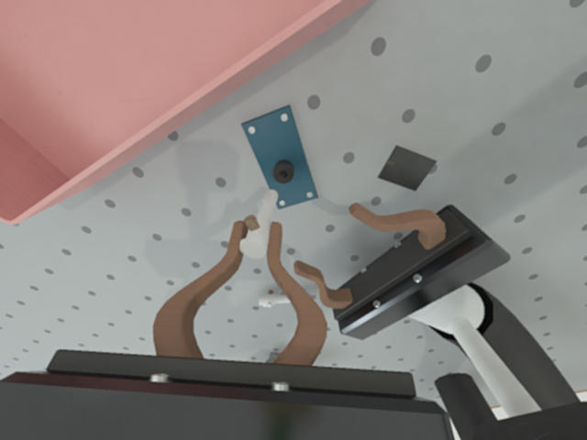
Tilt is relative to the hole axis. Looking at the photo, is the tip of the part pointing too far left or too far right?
It's pointing too far right.
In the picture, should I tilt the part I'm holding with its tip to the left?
Yes
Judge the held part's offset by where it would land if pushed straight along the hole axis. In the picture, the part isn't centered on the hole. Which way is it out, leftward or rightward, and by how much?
Leftward, 4.6 mm
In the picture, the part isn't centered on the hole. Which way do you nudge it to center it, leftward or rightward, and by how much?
Rightward, 4.6 mm
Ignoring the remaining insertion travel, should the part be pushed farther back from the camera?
No.
